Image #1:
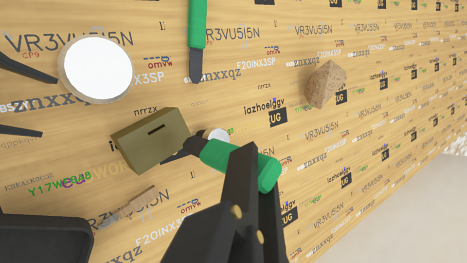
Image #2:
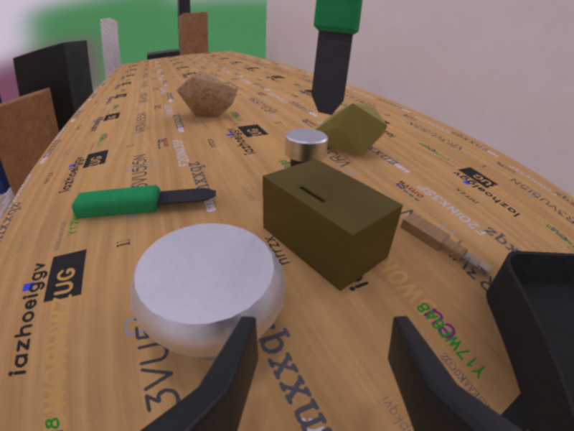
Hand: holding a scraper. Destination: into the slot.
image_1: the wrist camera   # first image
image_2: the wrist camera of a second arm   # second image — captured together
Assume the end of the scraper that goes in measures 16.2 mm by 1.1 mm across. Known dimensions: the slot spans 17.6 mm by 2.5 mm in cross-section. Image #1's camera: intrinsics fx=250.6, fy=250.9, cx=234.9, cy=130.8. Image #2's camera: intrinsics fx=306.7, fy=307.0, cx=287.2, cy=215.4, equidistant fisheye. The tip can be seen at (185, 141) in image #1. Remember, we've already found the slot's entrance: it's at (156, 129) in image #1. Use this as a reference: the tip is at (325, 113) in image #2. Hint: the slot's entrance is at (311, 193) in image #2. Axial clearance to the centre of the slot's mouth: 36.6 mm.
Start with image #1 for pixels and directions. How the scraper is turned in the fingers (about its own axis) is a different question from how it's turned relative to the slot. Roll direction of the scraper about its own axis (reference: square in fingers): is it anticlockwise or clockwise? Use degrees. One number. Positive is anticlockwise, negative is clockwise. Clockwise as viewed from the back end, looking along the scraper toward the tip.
10
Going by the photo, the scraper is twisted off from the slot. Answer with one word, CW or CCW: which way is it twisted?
CCW
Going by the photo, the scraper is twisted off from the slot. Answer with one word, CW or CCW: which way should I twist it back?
CW
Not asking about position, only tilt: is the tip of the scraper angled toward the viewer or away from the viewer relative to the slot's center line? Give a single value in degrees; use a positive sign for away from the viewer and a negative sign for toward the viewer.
-3
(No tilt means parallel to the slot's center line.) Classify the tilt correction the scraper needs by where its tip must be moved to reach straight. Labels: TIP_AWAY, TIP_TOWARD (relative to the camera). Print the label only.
TIP_AWAY
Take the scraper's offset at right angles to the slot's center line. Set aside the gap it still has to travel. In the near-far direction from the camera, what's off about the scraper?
It's too far from the camera.
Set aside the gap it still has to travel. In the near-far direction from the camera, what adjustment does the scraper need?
Move it nearer the camera.
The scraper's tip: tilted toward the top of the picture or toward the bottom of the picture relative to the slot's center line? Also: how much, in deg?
Up, 3°
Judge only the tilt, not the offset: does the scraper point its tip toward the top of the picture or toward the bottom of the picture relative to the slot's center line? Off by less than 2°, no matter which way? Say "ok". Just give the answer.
Up
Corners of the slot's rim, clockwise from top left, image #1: (147, 133), (164, 124), (165, 126), (149, 135)
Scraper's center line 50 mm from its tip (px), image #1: (217, 154)
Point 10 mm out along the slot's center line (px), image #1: (160, 130)
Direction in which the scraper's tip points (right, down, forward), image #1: [-0.61, -0.15, 0.78]
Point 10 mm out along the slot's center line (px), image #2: (313, 175)
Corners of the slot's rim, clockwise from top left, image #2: (298, 186), (302, 185), (326, 200), (322, 201)
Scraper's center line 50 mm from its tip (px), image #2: (338, 10)
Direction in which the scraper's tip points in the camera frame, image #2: [-0.09, 0.84, 0.53]
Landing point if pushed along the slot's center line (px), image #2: (319, 180)
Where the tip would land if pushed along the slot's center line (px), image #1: (169, 136)
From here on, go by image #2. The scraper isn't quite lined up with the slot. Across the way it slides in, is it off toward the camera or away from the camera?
away
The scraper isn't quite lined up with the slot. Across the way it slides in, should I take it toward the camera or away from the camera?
toward
